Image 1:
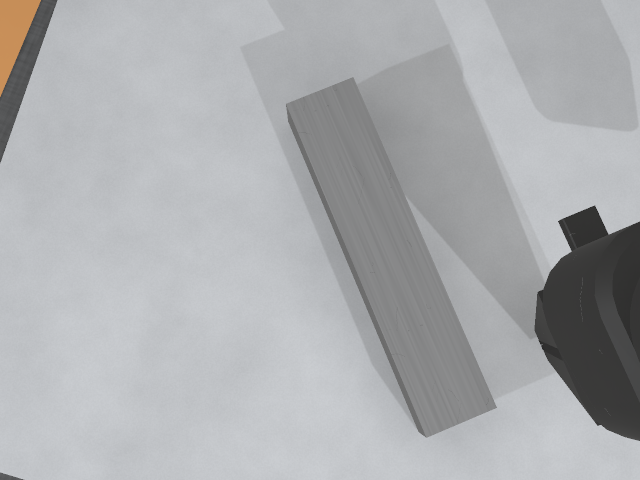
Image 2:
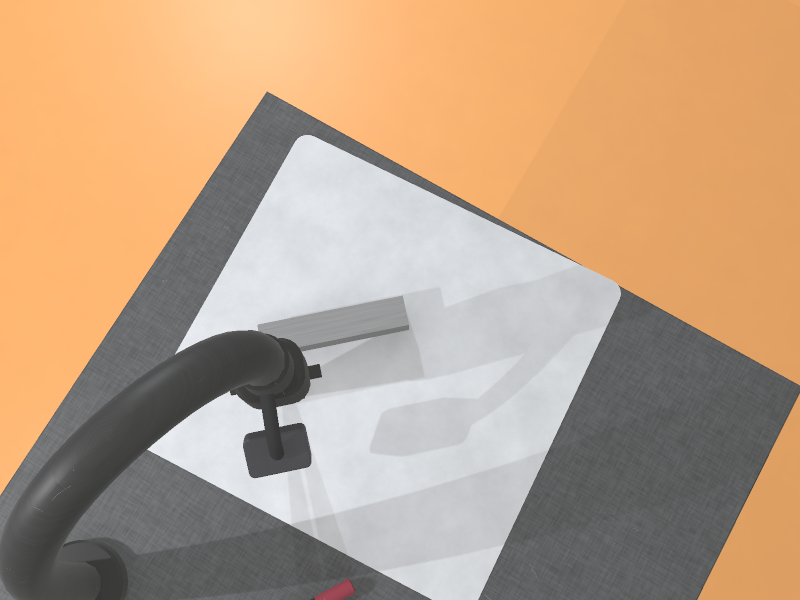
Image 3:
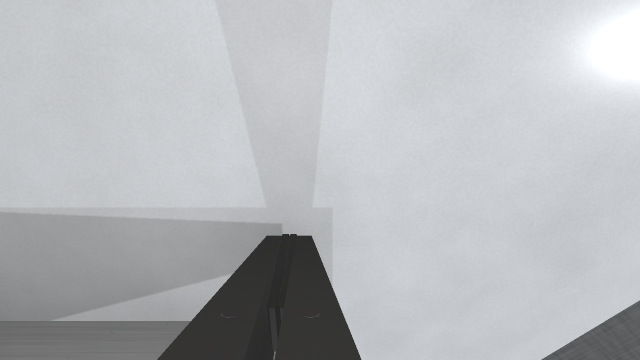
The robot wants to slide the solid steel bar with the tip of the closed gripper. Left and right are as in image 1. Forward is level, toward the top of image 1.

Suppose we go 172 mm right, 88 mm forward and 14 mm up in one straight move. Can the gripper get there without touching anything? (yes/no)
yes
